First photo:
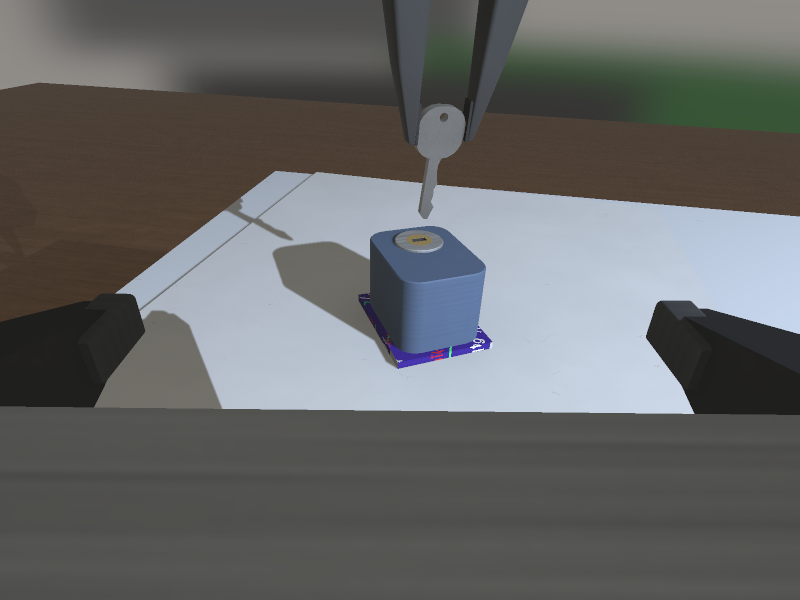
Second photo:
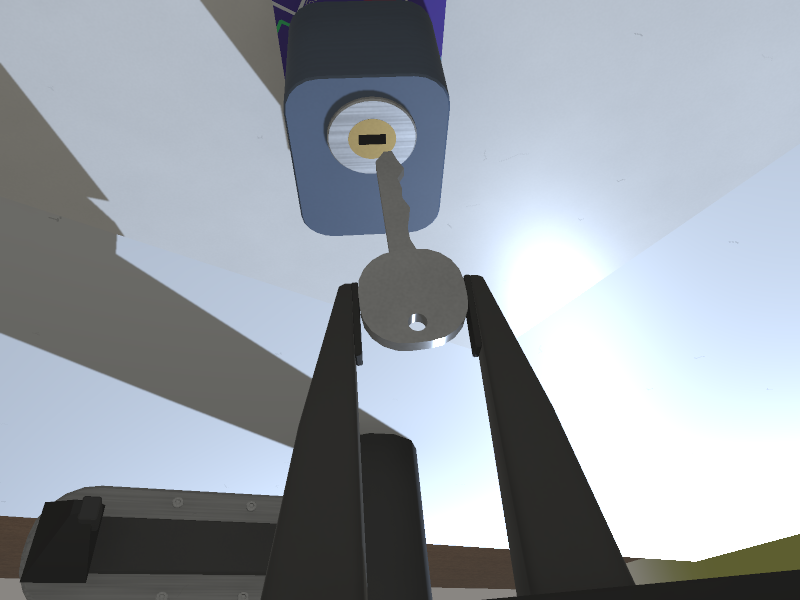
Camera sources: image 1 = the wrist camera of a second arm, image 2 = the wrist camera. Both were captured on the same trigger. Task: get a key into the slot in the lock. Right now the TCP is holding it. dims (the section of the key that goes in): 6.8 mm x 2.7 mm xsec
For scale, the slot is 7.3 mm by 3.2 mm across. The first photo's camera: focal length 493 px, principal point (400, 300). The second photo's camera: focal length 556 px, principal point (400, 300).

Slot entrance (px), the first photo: (419, 239)
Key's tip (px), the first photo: (424, 217)
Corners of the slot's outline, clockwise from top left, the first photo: (411, 239), (424, 237), (427, 240), (413, 242)
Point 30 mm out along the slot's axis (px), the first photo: (422, 179)
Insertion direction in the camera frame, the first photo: [-0.03, 0.85, 0.53]
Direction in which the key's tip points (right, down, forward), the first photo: [-0.13, 0.79, 0.60]
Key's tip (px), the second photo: (387, 155)
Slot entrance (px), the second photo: (372, 139)
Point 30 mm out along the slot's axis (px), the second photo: (379, 220)
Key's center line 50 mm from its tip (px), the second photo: (418, 332)
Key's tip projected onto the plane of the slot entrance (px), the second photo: (385, 130)
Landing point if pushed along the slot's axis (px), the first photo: (423, 236)
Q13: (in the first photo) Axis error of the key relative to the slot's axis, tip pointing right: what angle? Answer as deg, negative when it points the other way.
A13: -6
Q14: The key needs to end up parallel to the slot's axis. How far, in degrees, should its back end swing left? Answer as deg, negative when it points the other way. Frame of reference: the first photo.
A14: 6
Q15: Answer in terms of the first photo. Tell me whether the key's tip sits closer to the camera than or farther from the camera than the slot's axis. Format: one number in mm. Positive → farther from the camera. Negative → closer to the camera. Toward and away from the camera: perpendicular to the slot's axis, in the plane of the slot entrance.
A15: 3.9
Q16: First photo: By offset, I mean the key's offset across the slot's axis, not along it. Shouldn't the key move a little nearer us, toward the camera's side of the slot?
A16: Yes
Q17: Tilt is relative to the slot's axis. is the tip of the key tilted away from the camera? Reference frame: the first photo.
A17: yes
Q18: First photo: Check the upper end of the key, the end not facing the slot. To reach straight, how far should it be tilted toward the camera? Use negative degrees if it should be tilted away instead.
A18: -5°
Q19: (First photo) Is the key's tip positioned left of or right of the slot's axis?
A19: Right
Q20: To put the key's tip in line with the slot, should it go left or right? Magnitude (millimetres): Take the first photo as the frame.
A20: Left, 2.0 mm
